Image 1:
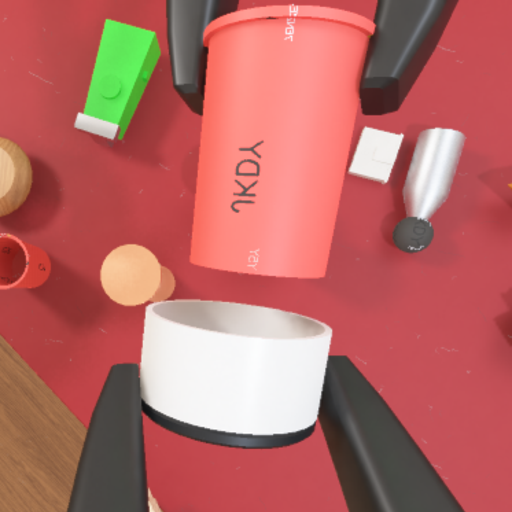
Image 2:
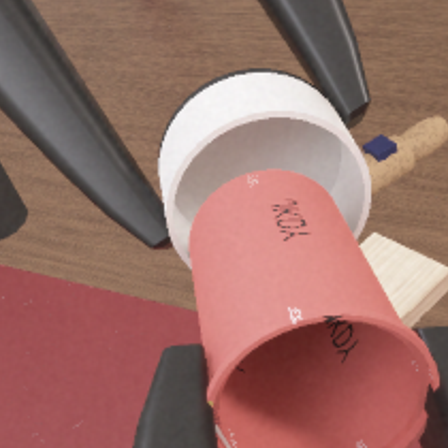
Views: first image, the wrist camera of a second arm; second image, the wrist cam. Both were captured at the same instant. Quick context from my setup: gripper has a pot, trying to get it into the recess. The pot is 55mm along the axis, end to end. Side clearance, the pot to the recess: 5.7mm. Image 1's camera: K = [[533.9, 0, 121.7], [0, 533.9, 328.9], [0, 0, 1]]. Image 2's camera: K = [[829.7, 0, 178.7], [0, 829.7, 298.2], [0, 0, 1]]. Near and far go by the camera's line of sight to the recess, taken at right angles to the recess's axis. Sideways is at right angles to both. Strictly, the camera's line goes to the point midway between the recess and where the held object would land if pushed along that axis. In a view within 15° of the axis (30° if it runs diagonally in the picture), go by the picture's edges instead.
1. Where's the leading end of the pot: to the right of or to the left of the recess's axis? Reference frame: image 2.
left
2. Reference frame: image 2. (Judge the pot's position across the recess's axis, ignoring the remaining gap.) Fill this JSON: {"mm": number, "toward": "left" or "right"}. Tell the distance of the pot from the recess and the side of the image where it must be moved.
{"mm": 3.2, "toward": "right"}
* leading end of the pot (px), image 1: [255, 267]
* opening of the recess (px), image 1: [236, 316]
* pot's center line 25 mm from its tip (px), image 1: [269, 168]
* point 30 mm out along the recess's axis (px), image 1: [251, 203]
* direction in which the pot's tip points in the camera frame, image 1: [-0.08, 0.97, 0.22]
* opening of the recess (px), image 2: [269, 208]
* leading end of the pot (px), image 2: [265, 239]
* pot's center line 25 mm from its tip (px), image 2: [287, 305]
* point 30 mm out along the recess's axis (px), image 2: [295, 279]
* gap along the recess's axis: 0.0137 m
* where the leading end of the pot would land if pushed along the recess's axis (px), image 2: [255, 209]
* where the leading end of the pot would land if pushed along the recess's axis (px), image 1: [248, 319]
